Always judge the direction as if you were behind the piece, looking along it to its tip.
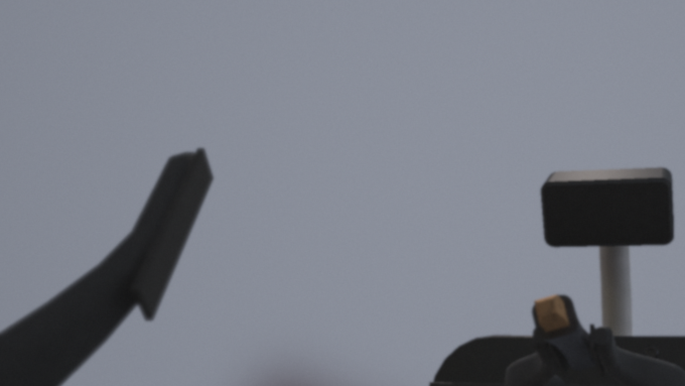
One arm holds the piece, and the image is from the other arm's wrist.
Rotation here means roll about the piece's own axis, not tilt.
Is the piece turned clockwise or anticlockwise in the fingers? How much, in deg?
16° clockwise
